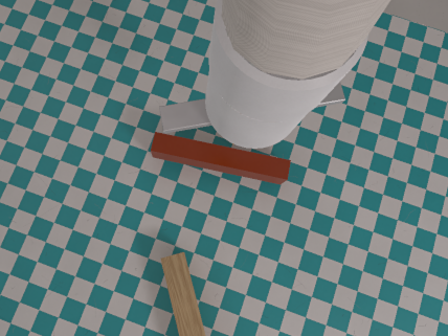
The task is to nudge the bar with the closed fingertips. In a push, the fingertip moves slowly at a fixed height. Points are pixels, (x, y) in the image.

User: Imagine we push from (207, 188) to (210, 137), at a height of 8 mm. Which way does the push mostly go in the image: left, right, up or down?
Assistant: up

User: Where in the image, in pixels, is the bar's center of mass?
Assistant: (219, 158)

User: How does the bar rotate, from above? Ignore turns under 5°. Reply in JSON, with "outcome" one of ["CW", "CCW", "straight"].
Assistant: {"outcome": "CW"}
